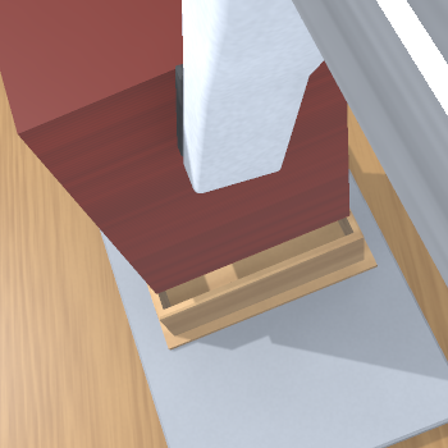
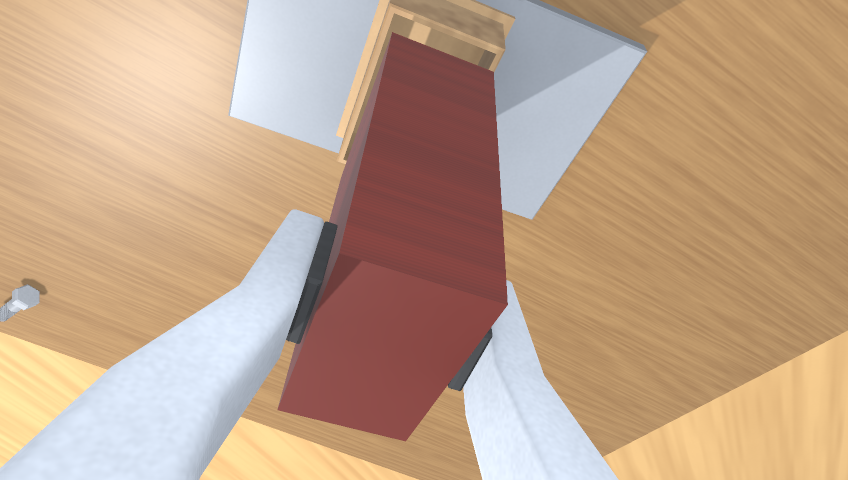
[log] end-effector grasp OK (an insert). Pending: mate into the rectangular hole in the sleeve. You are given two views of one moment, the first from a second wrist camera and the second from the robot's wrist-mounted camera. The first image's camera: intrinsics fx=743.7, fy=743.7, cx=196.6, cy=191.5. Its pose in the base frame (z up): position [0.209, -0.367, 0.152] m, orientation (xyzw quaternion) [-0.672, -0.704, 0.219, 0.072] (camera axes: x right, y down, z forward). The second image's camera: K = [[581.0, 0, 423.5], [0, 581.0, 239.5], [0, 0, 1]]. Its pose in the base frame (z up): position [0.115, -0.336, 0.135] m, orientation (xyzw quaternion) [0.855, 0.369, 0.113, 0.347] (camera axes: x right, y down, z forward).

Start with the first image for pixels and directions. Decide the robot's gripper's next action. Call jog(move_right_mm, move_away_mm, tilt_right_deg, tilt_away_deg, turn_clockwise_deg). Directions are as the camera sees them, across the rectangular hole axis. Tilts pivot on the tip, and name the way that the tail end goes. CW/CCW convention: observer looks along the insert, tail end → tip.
jog(-0.1, 0.0, 0, 0, 0)
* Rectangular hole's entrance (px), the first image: [237, 220]
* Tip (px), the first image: [231, 204]
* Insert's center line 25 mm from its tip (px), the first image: [207, 142]
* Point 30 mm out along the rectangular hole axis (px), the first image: [209, 149]
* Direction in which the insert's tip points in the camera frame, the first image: [0.19, 0.40, 0.90]
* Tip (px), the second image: [411, 128]
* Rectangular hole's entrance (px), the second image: [413, 111]
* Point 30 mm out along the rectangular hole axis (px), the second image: [401, 193]
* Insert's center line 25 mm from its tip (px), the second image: [401, 201]
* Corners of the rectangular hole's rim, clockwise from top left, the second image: [394, 13], [496, 54], [429, 189], [343, 159]
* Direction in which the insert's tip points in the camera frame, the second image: [0.06, -0.68, 0.73]
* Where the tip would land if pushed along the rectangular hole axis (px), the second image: [414, 110]
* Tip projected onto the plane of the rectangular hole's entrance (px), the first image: [237, 219]

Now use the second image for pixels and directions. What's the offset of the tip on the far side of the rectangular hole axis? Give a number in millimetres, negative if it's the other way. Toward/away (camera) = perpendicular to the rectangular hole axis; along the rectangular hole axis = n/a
-0.1

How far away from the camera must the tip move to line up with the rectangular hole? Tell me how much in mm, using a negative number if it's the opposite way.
0.1

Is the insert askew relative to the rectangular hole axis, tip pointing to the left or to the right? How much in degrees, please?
0°
